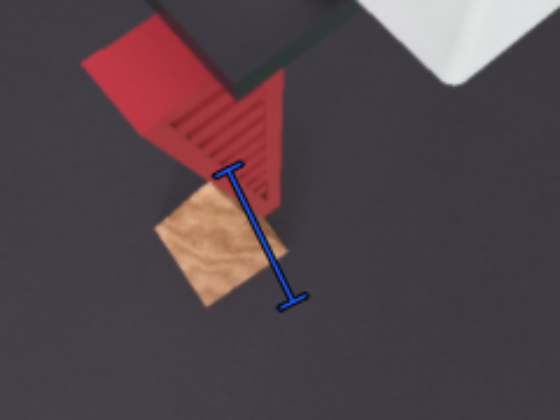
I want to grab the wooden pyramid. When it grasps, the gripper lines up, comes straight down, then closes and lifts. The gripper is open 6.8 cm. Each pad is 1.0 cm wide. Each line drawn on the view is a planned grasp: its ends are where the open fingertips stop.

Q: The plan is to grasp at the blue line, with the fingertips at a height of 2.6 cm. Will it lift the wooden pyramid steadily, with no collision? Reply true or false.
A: true
